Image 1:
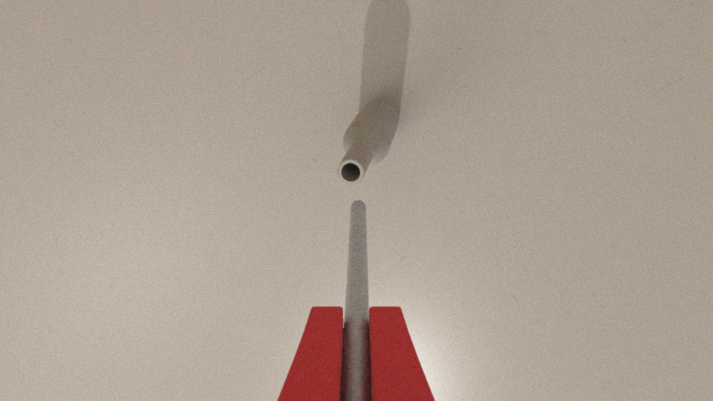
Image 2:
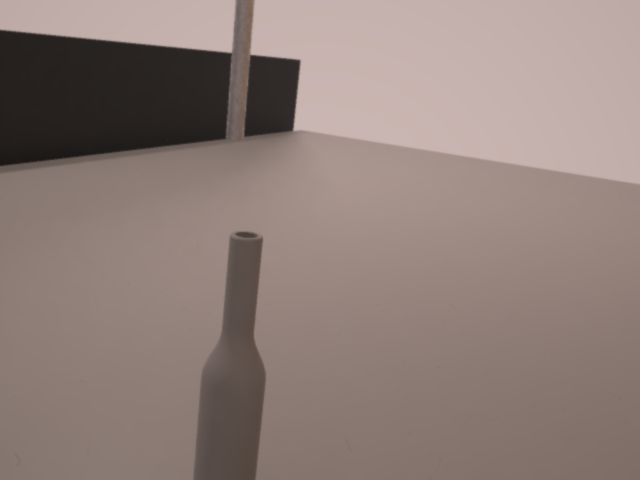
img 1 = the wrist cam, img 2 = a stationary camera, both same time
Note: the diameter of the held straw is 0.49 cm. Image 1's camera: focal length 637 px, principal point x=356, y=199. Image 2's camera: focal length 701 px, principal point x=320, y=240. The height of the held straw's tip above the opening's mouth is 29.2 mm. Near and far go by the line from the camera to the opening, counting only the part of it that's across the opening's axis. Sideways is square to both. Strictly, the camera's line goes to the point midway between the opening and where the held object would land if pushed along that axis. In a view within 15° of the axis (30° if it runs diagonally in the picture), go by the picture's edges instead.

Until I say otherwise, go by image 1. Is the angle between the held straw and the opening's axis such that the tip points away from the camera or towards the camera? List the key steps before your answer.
Tip at x=358, y=207
50 mm back along its center line: x=357, y=263
If it were straight, that would be at x=330, y=274
The difference has a component of 20.3 px towards the camera
At about 3.72 px/mm, that's 20.3 / 3.72 = 5.5 mm
Its tail end leans asin(5.5 / 50) = 6° that way, so its tip points away from the camera
Answer: Away

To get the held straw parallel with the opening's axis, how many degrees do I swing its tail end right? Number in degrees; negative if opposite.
-5

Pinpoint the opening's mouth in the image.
x=350, y=172

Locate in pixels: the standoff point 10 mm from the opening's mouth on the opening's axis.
x=346, y=180

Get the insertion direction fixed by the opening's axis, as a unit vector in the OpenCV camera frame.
[0.14, -0.31, 0.94]

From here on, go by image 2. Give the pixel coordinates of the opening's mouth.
x=246, y=235

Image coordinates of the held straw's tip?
x=234, y=138

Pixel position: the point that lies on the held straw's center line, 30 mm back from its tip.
x=242, y=29

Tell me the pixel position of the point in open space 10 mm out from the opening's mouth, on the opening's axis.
x=249, y=202

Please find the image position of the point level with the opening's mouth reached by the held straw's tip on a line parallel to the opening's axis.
x=226, y=237

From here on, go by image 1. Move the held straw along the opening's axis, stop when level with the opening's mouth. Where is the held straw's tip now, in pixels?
x=369, y=181

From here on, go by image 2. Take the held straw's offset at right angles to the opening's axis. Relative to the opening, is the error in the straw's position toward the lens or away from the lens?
Toward the lens

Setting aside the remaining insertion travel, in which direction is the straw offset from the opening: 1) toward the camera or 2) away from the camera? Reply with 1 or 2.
1

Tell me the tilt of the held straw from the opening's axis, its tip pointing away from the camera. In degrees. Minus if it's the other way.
8
